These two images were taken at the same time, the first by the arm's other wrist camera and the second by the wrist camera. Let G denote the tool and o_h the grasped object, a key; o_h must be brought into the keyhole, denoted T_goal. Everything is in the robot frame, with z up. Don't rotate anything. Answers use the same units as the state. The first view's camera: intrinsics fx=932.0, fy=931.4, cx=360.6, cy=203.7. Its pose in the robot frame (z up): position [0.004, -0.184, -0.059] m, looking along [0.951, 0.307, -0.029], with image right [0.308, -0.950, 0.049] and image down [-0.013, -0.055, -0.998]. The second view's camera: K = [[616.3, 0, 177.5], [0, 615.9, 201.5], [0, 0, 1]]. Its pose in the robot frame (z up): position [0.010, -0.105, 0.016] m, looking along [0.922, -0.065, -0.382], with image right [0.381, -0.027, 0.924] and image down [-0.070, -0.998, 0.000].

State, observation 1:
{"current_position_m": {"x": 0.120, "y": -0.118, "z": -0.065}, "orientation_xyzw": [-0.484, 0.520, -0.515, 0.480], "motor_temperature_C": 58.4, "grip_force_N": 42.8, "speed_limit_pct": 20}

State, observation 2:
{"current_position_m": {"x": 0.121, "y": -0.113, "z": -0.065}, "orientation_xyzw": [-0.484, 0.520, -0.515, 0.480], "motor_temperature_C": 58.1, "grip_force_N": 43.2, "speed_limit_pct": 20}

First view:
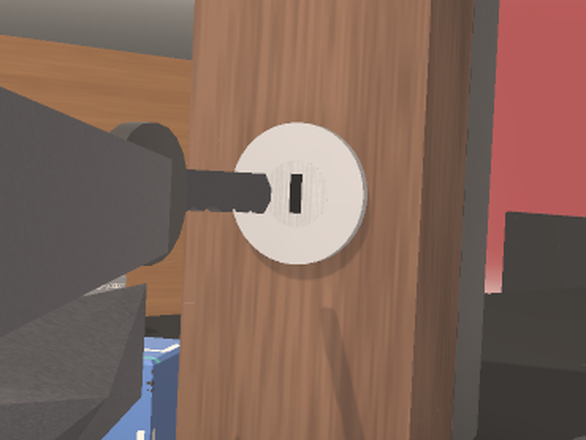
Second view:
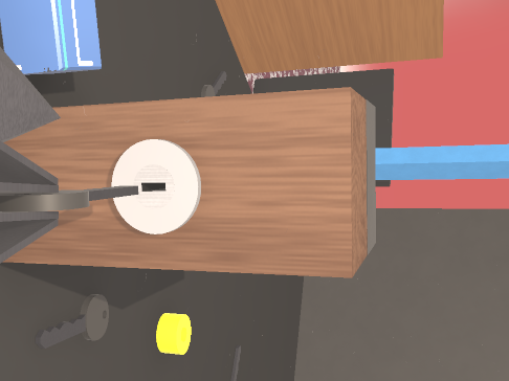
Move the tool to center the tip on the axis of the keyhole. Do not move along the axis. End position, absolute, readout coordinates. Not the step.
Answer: {"x": 0.121, "y": -0.113, "z": -0.065}
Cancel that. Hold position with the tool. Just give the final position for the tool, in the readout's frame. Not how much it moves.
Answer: {"x": 0.121, "y": -0.113, "z": -0.065}
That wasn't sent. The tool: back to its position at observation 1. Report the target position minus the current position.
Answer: {"x": -0.001, "y": -0.005, "z": 0.000}
